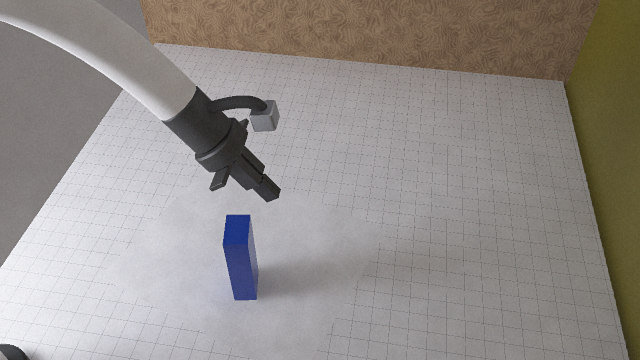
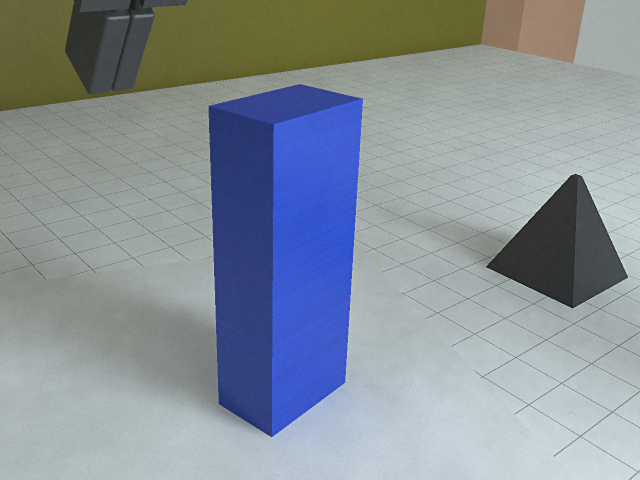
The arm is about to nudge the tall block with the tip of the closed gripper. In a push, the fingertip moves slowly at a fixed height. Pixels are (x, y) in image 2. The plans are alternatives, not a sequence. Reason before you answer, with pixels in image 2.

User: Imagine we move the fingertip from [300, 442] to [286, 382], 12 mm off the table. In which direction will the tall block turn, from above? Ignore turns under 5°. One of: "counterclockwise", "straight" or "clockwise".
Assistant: Center of mass: [285, 262]
The line of the push goes through the center of mass.
The fingertip meets that side 40° from head-on, so it slides along it, and the force ends up left of the center of mass.
That turns it clockwise.
Answer: clockwise

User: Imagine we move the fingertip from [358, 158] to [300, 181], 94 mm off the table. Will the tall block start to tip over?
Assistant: Center of mass: [285, 262]
The push is 94 mm up, and the edge of the base is 23 mm past the center of mass.
Tipping takes table friction over about 0.2, and most tables have more.
Answer: Yes

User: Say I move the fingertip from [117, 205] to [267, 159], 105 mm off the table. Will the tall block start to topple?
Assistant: Center of mass: [285, 262]
The push is 105 mm up, and the edge of the base is 24 mm past the center of mass.
Tipping takes table friction over about 0.2, and most tables have more.
Answer: Yes
